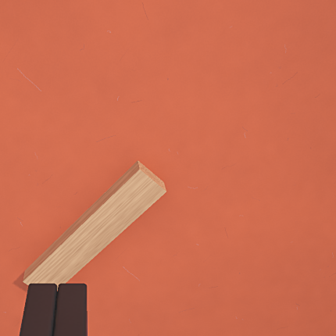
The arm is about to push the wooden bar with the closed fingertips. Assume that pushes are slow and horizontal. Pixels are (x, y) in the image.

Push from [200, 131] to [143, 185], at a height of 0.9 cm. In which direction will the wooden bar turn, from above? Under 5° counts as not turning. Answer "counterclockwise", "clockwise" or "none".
none
